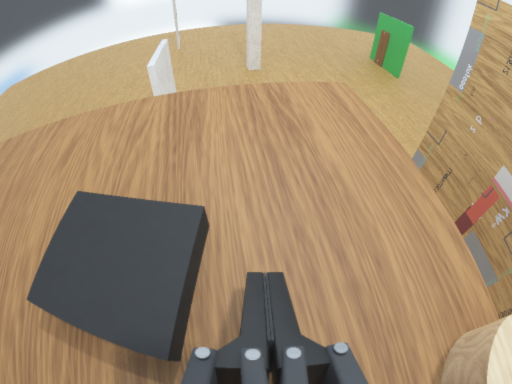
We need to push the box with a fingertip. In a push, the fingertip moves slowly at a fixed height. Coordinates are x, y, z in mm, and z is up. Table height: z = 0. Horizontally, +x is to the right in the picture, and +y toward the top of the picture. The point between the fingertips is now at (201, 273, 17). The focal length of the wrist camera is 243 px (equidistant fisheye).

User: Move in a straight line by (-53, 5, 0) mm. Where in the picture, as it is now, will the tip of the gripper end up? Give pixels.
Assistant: (162, 275)

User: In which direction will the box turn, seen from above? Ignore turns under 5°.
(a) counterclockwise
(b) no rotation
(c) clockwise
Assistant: b
